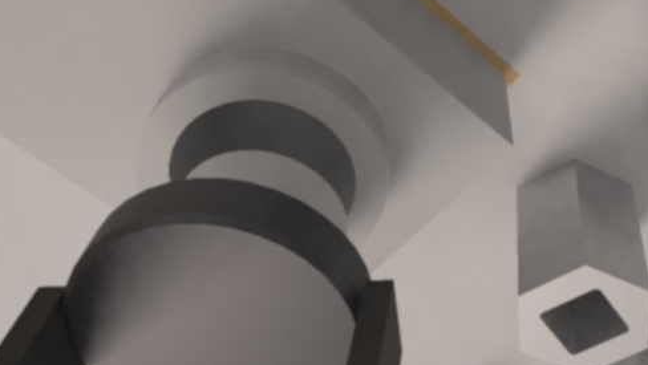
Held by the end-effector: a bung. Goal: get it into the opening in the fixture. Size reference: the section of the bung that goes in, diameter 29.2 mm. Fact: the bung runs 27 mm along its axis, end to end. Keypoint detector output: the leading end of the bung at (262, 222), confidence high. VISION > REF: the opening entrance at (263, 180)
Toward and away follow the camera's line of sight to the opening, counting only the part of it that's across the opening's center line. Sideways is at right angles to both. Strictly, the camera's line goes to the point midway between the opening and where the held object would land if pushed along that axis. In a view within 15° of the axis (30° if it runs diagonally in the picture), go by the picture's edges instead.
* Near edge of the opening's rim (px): (286, 104)
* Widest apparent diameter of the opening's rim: 189 px
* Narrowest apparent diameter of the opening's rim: 151 px
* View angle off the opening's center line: 34°
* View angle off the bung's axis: 39°
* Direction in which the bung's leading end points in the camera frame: [0.00, -0.52, 0.85]
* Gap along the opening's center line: 6.4 mm
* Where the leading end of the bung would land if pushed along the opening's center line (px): (268, 200)
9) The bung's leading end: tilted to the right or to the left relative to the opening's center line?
Right
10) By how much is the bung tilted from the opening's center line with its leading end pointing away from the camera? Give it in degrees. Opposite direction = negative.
-2
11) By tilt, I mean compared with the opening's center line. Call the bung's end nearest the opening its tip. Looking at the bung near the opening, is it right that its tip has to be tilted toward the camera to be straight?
No
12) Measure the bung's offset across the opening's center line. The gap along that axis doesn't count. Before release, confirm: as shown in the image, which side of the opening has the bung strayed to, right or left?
Right
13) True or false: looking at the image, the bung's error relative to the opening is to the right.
True
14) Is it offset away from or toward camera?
Away
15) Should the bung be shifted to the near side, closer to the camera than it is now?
Yes
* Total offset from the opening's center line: 3.9 mm
